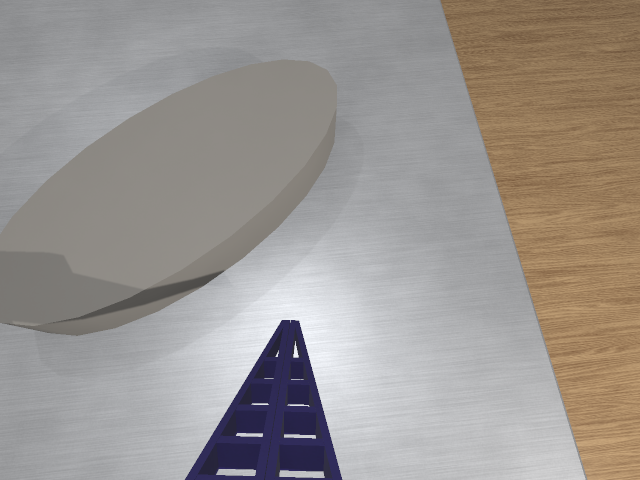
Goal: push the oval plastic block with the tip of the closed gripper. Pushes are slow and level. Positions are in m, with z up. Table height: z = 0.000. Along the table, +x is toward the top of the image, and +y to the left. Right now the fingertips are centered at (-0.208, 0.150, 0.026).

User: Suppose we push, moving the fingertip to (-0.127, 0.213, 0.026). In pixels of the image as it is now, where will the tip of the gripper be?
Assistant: (173, 166)

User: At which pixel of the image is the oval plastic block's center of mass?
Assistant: (186, 189)

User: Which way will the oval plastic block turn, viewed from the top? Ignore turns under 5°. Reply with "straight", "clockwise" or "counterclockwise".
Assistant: straight

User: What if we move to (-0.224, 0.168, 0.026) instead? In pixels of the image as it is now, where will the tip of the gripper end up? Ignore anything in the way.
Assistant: (246, 363)

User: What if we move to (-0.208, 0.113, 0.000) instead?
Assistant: (367, 334)

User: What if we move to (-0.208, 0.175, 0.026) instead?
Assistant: (234, 326)

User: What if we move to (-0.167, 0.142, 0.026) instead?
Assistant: (309, 239)
